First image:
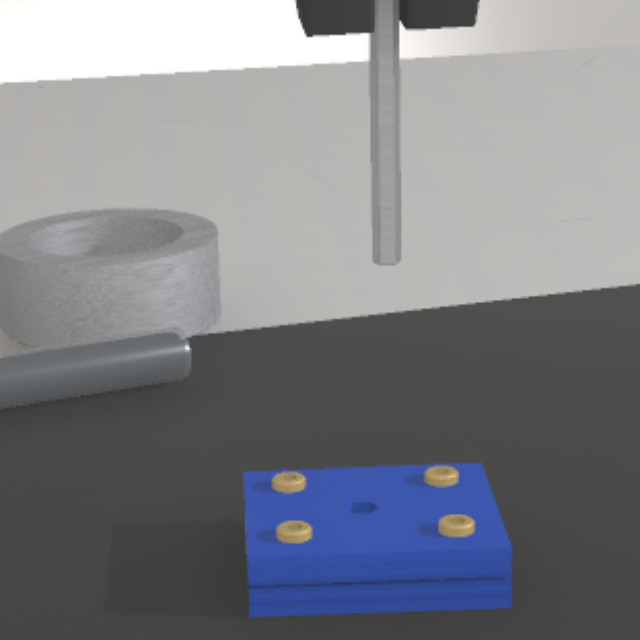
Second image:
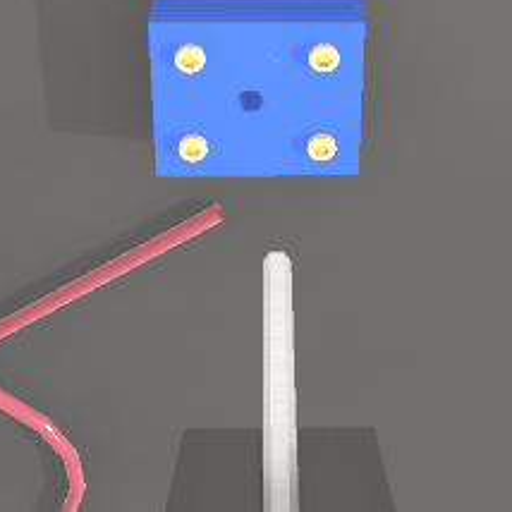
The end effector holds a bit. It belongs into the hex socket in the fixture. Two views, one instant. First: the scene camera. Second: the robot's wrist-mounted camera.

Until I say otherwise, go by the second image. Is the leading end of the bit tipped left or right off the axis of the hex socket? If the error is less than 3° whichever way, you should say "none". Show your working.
Leading end at [276, 260]
20 mm back along its center line: [279, 414]
If it were straight, that would be at [280, 413]
The difference has a component of 1.1 px left
At about 10.05 px/mm, that's 1.1 / 10.05 = 0.1 mm
Its tail end leans asin(0.1 / 20) = 0° that way
Answer: none
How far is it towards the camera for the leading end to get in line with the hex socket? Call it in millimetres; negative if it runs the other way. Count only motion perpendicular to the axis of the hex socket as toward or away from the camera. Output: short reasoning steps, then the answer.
The second image: leading end at [276, 260], hex socket at [250, 101]
The first image: leading end at [387, 262], hex socket at [361, 507]
Let g be the gap along the axis, d the offset away from the second image's camera, and s the offset to the right in the second image
s ≈ 3.3 mm
In the second image it looks 18.0 mm out along the axis: 0.61 g + 0.79 d - 0.01 s = 18.0
In the first image it looks 27.6 mm out along the axis: 0.92 g - 0.38 d + 0.03 s = 27.6
Solving: g = 29.8 mm, d = -0.2 mm
Answer: -0.2
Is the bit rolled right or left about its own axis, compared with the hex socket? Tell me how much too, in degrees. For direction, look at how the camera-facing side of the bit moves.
Hard to tell from this view: probably between 26° left and 4° right. A closer look or another angle would help.
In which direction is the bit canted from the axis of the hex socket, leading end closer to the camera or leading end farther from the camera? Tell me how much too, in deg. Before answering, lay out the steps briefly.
If it were straight, the bit would be seen about 45° from end-on
It's seen about 46° from end-on
Its tail end leans 46 - 45 = 1° farther from the camera, so its leading end points closer to the camera
Answer: closer, 1°
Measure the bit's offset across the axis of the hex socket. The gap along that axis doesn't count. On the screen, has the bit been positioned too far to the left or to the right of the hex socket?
It has been positioned too far to the right.
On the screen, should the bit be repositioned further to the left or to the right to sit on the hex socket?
It should be repositioned further to the left.
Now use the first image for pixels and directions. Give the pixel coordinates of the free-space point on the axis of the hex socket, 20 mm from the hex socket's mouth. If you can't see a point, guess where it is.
[359, 346]
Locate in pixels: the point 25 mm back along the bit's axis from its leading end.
[384, 38]
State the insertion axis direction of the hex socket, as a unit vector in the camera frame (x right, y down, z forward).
[0.06, 0.93, 0.37]
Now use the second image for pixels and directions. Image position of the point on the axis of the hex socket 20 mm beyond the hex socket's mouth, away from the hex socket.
[249, 202]
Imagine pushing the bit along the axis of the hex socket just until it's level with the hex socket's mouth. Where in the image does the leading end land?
[273, 100]
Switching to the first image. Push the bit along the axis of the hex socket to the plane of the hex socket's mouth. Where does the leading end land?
[389, 505]
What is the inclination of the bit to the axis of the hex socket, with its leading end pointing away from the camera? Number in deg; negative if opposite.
0
